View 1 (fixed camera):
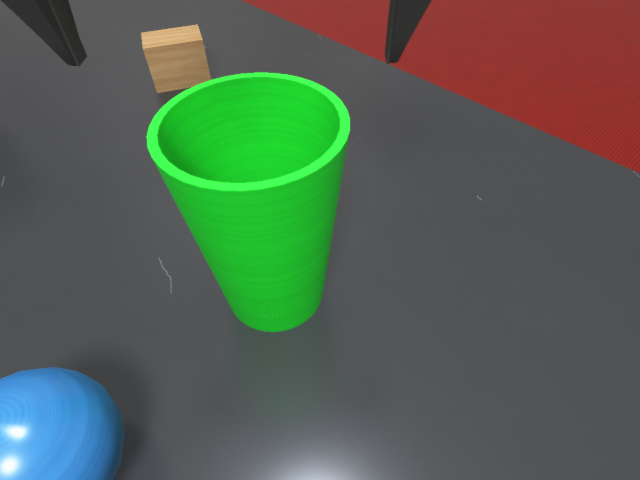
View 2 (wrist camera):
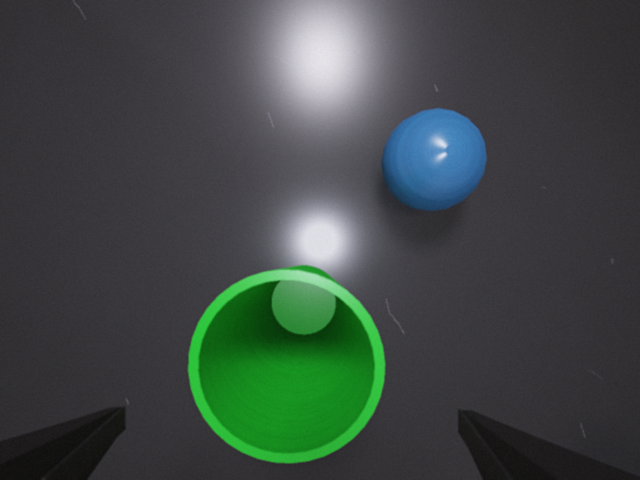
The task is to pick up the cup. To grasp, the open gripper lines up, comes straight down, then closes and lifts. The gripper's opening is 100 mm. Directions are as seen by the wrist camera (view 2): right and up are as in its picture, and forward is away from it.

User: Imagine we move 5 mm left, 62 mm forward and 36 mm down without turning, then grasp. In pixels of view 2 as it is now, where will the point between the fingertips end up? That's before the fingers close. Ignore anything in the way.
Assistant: (292, 422)

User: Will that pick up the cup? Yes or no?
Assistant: No
